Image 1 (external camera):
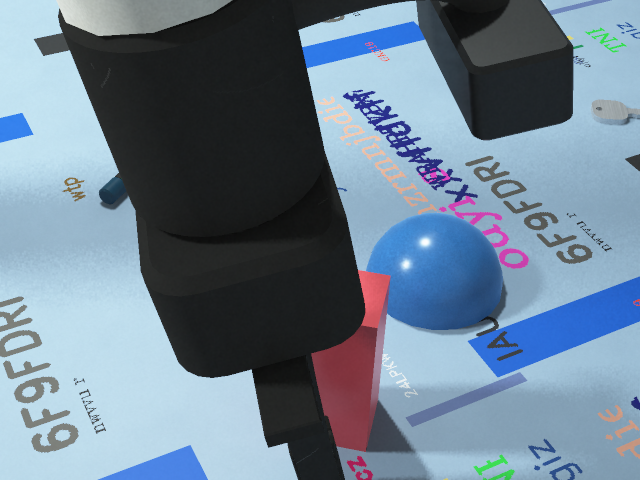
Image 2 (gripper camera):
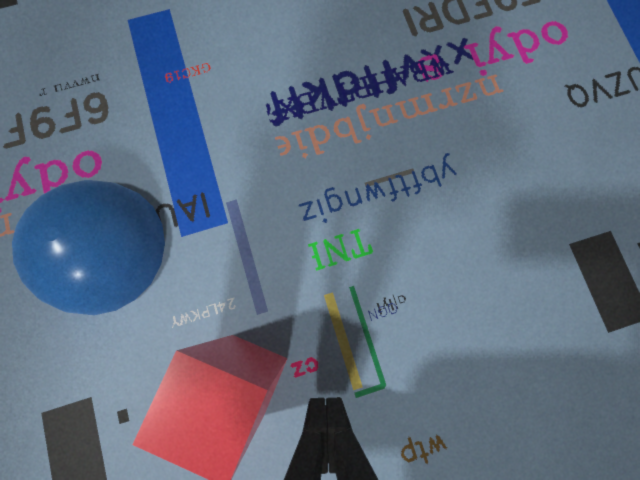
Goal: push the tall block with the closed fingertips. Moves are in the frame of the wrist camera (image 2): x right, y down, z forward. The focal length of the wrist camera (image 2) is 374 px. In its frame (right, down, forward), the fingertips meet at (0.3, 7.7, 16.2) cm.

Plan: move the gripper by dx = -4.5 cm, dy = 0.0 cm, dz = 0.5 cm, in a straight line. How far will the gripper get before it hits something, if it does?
About 1.6 cm
